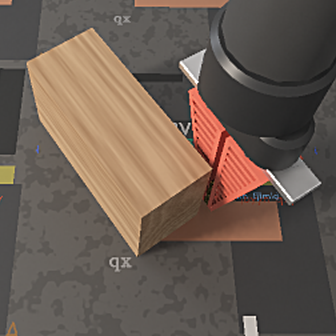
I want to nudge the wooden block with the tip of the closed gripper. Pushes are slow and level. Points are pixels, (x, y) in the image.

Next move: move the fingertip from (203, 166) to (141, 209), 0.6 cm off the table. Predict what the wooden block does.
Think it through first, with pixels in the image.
In the image, it goes mostly left.
The center of mass is at (114, 141). Projected to the push's height, it's at (114, 161).
The push's line passes below the center of mass.
Pushing left, below the center of mass, turns it clockwise.
Answer: It slides, and turns clockwise by about 30° (seen from above).
